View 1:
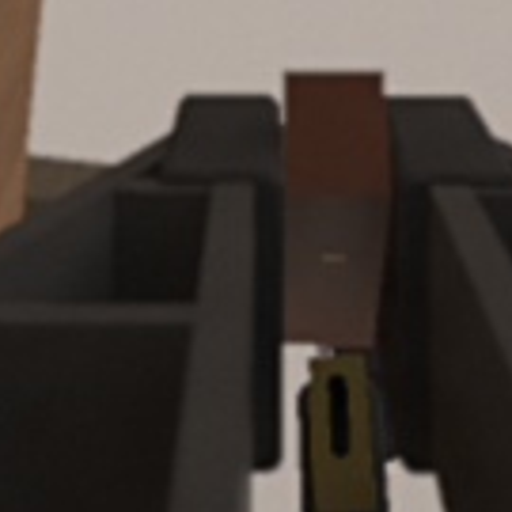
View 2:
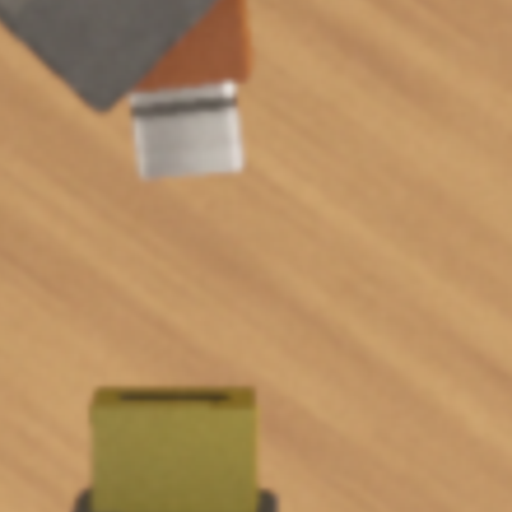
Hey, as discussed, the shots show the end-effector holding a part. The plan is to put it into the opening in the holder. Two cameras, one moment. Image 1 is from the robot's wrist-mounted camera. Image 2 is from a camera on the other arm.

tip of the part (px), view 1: (322,317)
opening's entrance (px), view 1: (339,414)
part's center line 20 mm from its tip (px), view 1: (329,215)
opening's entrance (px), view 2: (174,396)
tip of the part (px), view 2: (191,172)
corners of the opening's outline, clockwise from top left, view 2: (119,392), (231,393), (230,401), (116,400)
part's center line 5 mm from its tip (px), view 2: (182,100)
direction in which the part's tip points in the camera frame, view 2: [0.13, 0.98, 0.15]
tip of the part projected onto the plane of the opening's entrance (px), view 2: (194,394)
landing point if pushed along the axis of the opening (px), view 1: (329,400)
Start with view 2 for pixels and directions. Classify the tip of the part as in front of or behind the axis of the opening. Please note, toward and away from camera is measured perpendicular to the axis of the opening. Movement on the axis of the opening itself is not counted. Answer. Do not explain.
behind
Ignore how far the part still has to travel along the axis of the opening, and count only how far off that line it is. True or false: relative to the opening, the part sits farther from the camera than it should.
True
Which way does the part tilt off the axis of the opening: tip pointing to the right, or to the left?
right
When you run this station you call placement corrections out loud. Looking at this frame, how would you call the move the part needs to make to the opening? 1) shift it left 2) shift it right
1
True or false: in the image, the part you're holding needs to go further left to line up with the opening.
True
